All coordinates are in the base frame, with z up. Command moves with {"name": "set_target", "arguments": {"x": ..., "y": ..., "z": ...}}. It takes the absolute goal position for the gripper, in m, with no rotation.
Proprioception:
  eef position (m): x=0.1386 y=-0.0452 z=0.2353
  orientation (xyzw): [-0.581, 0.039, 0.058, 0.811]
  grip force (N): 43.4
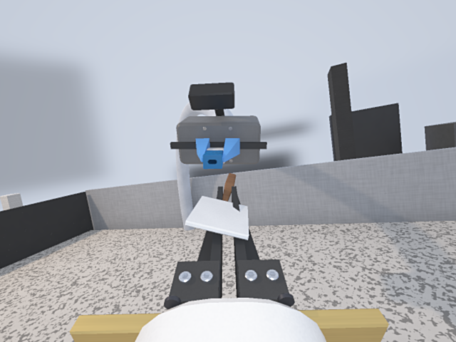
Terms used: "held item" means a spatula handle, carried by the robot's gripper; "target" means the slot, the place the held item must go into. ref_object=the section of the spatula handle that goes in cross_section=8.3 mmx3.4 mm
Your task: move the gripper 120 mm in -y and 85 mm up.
{"name": "set_target", "arguments": {"x": 0.1386, "y": -0.1652, "z": 0.3203}}
